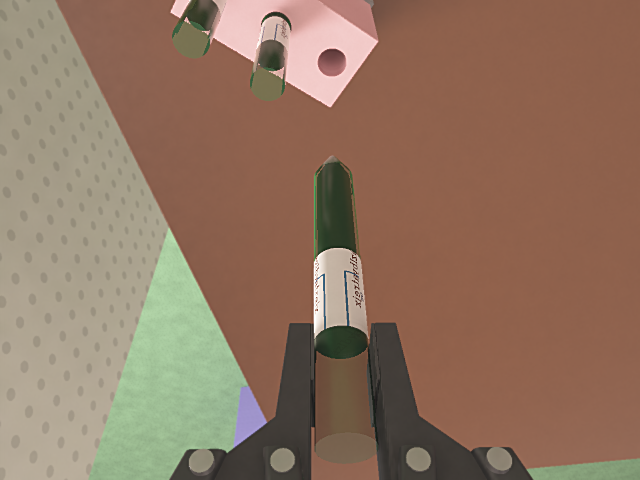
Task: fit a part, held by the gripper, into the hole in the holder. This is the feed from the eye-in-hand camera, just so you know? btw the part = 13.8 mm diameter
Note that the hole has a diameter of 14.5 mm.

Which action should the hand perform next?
Shift the part 0.0020 m to the right and 0.0006 m further from the camera. Then guide it straight in.
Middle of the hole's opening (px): [332, 62]
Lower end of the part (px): [332, 159]
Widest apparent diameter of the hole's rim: 29 px
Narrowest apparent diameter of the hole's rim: 28 px
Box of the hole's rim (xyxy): [317, 48, 346, 76]
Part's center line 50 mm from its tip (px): [336, 251]
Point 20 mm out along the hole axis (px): [333, 80]
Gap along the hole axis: 0.0886 m
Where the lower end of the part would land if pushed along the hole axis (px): [328, 61]
